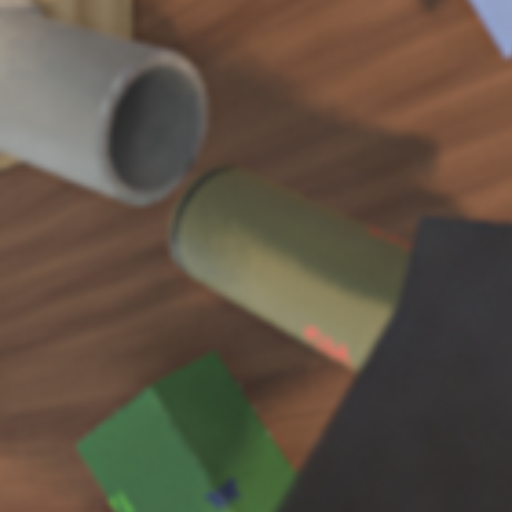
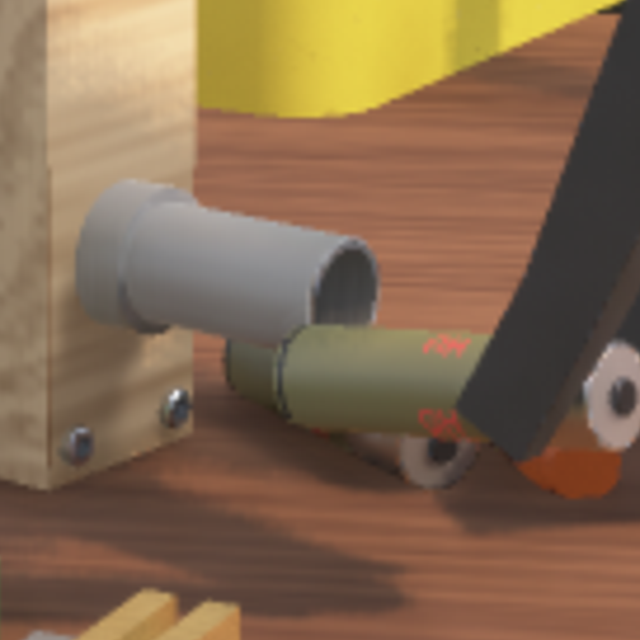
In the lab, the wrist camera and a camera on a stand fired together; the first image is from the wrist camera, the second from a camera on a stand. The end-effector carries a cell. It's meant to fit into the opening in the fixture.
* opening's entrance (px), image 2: (345, 300)
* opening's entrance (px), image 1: (156, 129)
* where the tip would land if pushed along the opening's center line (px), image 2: (290, 372)
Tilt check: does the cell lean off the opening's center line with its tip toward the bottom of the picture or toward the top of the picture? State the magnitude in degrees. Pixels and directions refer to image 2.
7 degrees down
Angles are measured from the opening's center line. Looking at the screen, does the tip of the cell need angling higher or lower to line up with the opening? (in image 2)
Higher
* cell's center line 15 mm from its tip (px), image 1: (298, 264)
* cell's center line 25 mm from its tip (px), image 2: (455, 385)
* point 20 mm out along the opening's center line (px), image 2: (468, 326)
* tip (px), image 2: (302, 375)
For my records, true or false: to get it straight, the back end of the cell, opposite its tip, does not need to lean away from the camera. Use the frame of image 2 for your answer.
False
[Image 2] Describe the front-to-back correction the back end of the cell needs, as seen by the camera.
Leaning away from the camera
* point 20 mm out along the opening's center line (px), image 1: (290, 173)
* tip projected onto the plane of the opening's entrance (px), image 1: (202, 216)
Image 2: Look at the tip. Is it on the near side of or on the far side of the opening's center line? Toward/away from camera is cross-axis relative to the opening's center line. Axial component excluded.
near side
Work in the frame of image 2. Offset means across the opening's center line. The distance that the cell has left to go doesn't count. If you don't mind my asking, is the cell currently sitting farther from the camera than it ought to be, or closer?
closer
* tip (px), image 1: (215, 221)
